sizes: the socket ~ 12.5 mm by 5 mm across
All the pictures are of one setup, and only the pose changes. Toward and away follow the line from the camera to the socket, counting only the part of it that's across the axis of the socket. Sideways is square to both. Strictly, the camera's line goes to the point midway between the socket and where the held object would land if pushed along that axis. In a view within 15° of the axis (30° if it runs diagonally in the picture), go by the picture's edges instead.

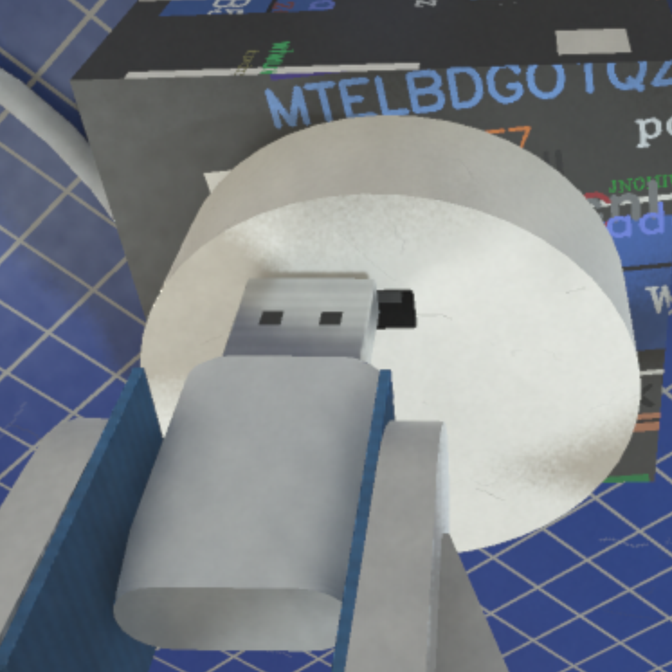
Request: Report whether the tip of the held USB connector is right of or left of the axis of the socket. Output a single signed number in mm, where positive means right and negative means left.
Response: -3.8

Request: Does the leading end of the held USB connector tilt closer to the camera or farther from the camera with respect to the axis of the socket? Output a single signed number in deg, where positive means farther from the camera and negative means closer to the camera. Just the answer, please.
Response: -2

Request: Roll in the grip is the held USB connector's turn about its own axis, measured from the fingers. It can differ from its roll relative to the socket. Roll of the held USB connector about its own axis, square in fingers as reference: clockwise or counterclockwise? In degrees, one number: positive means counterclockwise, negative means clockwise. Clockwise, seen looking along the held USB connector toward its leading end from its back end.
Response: 0

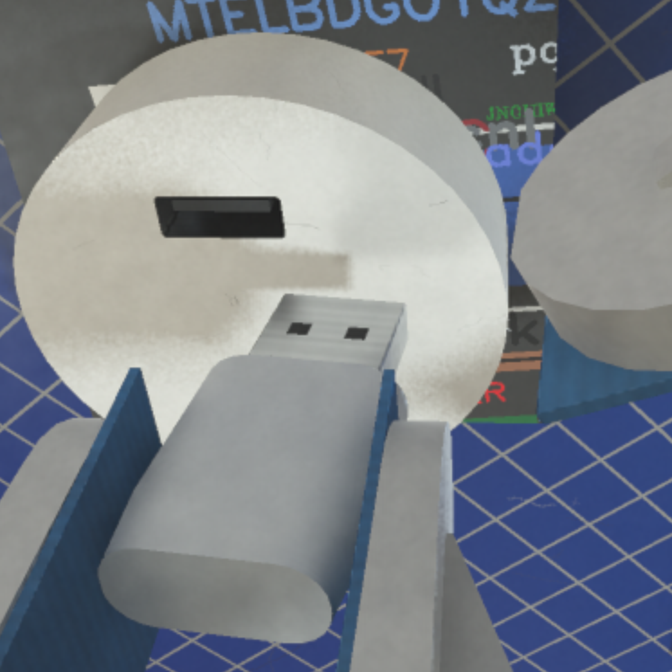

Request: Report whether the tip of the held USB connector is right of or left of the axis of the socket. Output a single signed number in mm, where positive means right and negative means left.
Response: 14.4

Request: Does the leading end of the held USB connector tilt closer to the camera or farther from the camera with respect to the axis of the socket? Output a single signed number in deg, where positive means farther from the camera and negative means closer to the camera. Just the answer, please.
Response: 2

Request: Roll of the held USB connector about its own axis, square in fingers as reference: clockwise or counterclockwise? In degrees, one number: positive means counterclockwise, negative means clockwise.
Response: 0

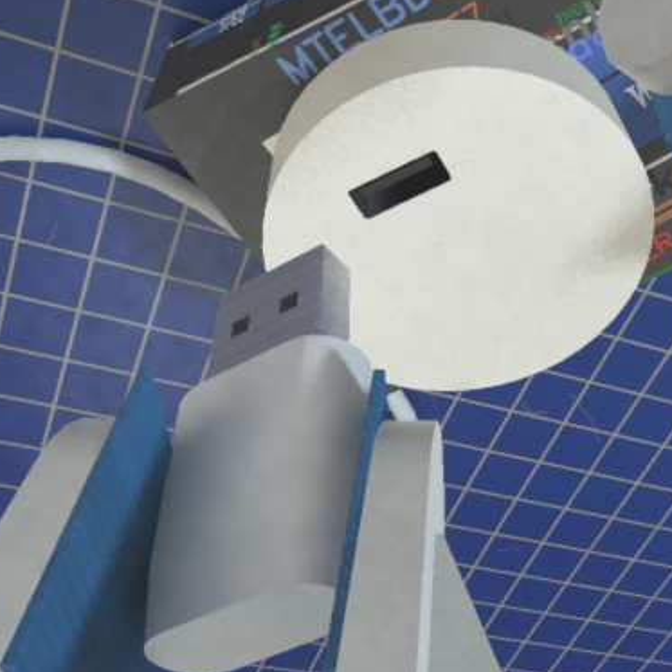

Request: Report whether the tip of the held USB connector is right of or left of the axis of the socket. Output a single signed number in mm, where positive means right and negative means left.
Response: -12.0

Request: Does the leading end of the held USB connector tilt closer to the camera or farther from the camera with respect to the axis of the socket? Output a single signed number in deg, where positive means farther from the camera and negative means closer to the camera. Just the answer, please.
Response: -9

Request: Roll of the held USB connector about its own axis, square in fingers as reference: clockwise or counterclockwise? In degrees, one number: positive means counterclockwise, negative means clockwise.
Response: 30

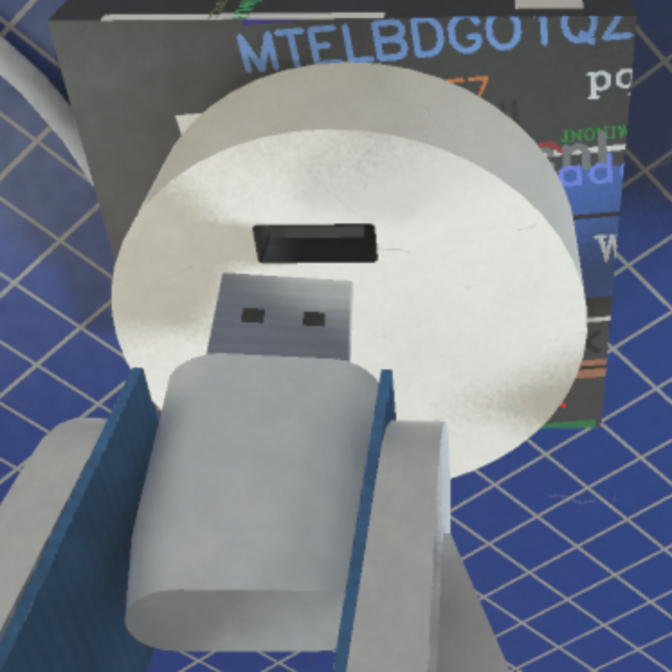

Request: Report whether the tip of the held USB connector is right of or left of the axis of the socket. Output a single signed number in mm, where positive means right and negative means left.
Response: -1.5

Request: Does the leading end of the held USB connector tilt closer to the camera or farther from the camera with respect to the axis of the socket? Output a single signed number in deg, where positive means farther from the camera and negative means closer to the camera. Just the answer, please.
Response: -1

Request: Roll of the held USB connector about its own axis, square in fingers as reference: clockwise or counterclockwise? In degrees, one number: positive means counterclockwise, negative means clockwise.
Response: -10

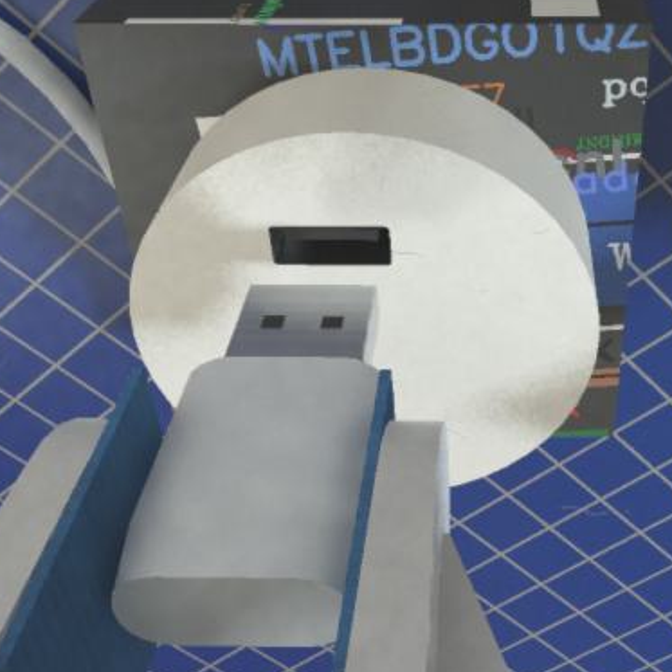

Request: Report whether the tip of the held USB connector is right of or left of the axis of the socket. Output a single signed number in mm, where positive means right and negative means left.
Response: 0.0

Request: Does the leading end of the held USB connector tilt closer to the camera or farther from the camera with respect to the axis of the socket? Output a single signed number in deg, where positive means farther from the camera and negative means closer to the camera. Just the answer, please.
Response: 0

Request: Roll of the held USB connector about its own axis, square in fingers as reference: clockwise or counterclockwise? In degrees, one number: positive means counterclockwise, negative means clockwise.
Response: 0
